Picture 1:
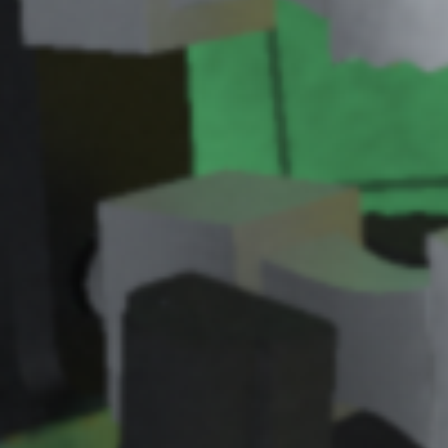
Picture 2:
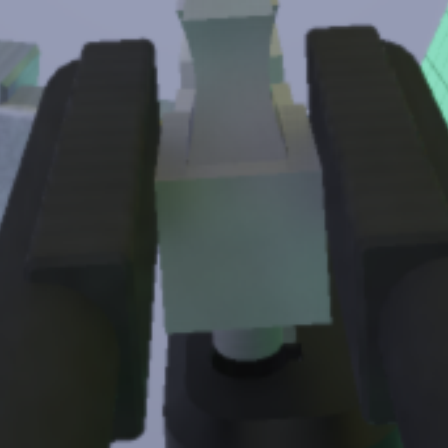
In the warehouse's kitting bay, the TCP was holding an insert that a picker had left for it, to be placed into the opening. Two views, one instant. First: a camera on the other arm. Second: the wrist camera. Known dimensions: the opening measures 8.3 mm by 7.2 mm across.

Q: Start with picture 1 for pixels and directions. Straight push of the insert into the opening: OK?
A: Yes. It's lined up and straight, so push it straight in.
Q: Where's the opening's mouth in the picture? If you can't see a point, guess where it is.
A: (104, 276)
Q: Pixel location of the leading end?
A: (116, 279)
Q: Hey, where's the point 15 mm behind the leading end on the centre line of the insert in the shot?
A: (258, 309)
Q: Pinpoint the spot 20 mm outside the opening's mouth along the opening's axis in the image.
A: (296, 317)
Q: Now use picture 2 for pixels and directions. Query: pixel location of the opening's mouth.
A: (249, 354)
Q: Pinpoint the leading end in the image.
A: (248, 340)
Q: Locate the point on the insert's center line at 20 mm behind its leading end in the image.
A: (235, 132)
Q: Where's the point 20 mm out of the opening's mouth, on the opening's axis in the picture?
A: (236, 146)
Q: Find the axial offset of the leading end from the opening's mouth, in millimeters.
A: 1
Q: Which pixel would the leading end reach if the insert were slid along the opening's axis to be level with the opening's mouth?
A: (249, 354)
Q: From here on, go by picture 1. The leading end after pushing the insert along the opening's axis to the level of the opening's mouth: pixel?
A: (104, 276)
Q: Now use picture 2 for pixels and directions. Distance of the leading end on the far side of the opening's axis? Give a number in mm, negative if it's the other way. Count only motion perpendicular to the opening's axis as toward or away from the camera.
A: 0
